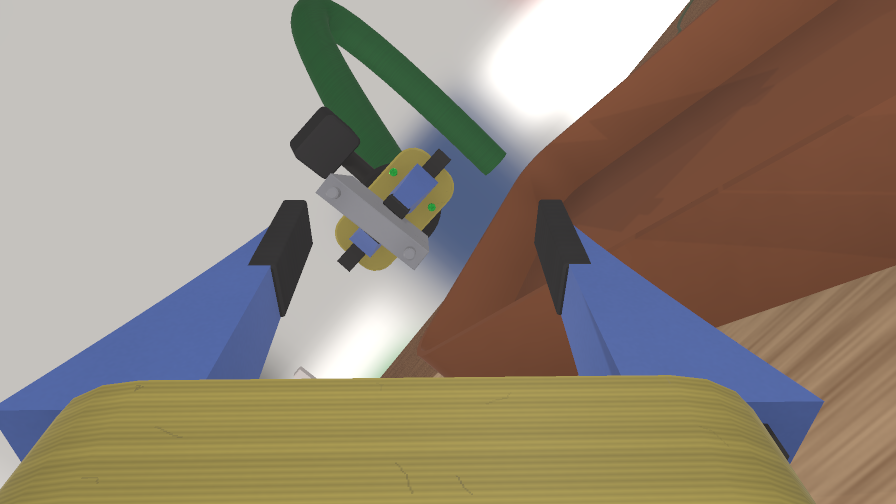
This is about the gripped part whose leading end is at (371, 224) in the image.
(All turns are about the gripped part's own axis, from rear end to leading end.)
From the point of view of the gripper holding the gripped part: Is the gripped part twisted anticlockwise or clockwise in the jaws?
Clockwise
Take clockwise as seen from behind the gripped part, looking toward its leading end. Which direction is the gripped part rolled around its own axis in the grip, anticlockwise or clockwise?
Clockwise
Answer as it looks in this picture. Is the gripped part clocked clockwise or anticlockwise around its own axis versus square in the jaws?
Anticlockwise
